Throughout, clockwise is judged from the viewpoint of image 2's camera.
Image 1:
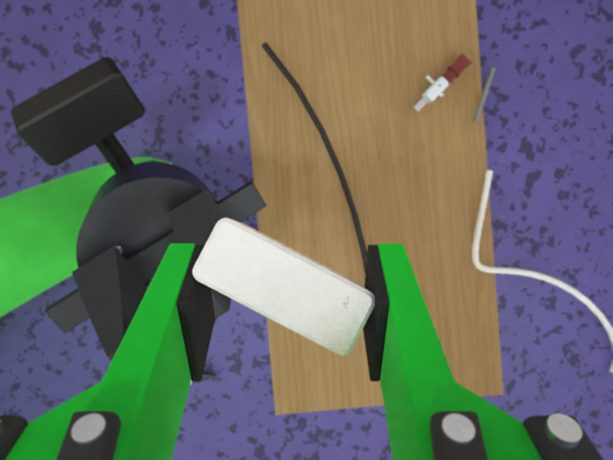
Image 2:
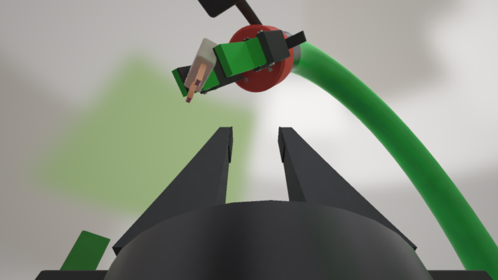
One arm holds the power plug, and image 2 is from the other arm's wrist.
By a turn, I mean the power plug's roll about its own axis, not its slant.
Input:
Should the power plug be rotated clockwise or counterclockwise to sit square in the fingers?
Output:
Clockwise
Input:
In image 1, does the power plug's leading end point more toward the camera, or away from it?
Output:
Away
